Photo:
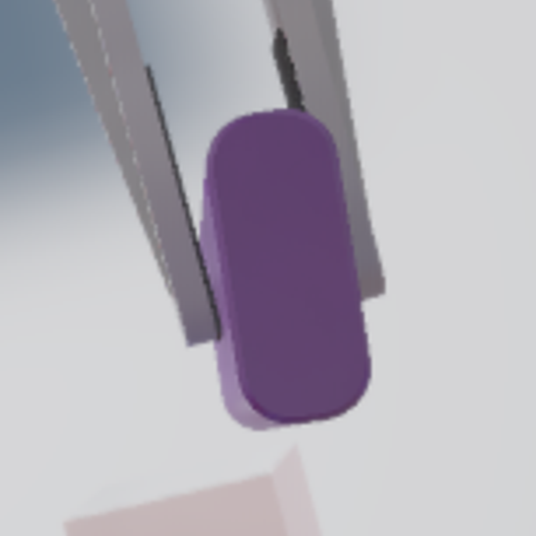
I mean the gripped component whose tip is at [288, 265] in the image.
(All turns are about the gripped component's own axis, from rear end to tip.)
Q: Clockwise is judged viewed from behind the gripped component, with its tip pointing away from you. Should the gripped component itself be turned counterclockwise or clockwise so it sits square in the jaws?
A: Clockwise
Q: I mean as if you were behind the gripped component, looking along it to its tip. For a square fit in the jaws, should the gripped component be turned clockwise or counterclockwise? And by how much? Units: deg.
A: Clockwise, 6 degrees
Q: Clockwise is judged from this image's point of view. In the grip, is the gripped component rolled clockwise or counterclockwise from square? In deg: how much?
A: Clockwise, 6 degrees
